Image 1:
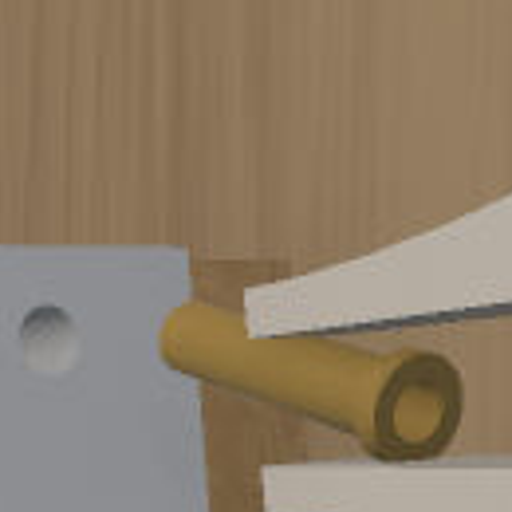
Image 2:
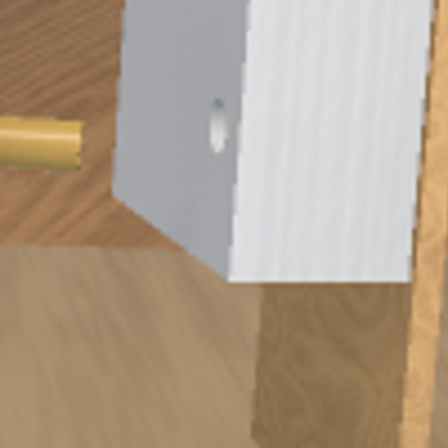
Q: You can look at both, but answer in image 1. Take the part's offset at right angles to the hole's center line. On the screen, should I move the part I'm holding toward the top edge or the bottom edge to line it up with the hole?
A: top
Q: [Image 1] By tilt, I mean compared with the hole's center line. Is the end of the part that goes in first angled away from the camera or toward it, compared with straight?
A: away
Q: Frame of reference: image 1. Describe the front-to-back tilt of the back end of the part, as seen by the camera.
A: Leaning toward the camera
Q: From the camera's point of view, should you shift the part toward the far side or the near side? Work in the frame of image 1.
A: The near side
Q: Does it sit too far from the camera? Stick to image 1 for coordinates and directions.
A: Yes.
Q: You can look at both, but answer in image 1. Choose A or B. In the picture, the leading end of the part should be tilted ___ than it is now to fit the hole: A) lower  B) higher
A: A
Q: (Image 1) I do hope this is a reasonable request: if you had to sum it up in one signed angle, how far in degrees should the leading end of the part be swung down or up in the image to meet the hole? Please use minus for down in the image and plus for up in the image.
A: -17°
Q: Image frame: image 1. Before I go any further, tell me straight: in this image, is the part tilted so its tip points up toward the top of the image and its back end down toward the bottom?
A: Yes
